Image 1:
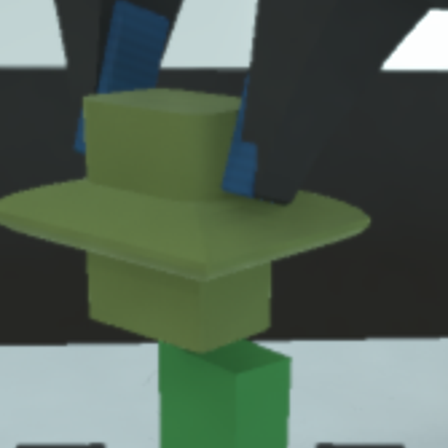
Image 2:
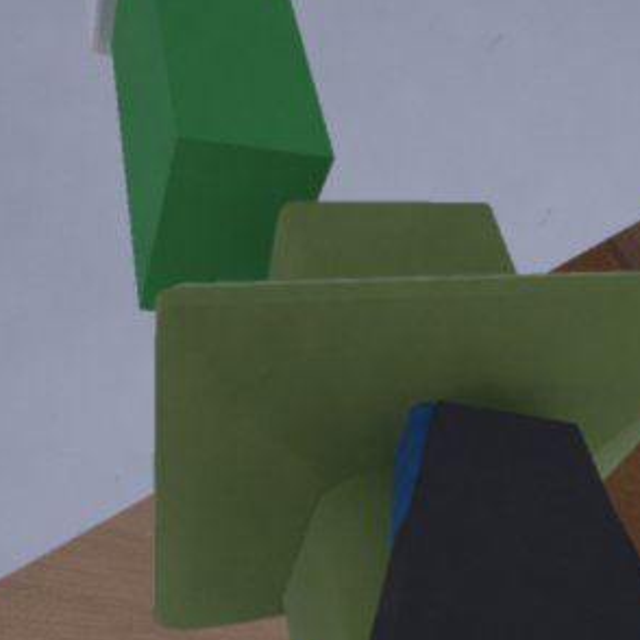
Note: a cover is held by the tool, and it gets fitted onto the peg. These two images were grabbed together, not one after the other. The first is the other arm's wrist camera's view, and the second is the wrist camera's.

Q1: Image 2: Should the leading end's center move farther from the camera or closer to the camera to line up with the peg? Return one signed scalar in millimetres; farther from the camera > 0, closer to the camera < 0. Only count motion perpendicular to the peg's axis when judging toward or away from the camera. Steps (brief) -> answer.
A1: Image 2: leading end at [359, 304], peg at [230, 239]
Image 1: leading end at [178, 322], peg at [223, 348]
Let g be the gap along the axis, d the offset away from image 2's camera, and s the offset to the right in image 2
s ≈ 11.8 mm
In image 2 it looks 8.7 mm out along the axis: 0.75 g + 0.66 d - 0.06 s = 8.7
In image 1 it looks -9.1 mm across the axis (right is positive): -0.9 d - 0.43 s = -9.1
Solving: g = 8.6 mm, d = 4.5 mm
Final answer: -4.5
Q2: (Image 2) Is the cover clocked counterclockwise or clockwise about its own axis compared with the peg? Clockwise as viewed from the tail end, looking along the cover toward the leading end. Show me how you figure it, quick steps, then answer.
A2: Across its leading end, its midline runs from [261, 308] to [449, 300]
Matched to the peg, that would run from [264, 299] to [445, 308]
So it's rolled about 8° counterclockwise
Final answer: counterclockwise
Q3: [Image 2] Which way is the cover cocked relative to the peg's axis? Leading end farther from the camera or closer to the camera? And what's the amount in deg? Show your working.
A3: If it were straight, the cover would be seen about 54° from end-on
It's seen about 54° from end-on
Its tail end leans 54 - 54 = 0°
Final answer: 0 deg
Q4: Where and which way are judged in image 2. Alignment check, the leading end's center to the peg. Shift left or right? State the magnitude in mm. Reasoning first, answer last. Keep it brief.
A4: Leading end at [359, 304], peg at [230, 239]
Gap along the axis ≈ 8.5 mm
Pushed straight on, it lands at [343, 244]
Its miss has a component of 109.0 px right
Scale that way ≈ 9.22 px/mm
Offset = 109.0 / 9.22 = 11.8 mm
Final answer: 11.8 mm left
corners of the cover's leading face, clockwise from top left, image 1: [86, 317], [159, 295], [272, 328], [200, 354]
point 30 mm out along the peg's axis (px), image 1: [225, 204]
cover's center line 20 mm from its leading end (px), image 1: [177, 222]
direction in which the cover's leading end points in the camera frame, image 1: [-0.01, 0.88, 0.47]
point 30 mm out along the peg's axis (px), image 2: [276, 493]
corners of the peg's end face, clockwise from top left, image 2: [176, 136], [335, 158], [270, 316], [139, 310]
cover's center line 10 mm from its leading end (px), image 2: [380, 381]
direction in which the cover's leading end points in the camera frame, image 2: [-0.25, -0.84, 0.49]
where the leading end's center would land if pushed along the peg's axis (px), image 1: [178, 362]
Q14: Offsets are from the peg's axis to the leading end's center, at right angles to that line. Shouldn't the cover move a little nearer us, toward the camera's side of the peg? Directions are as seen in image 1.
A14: No
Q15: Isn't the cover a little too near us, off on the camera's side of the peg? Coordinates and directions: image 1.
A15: Yes
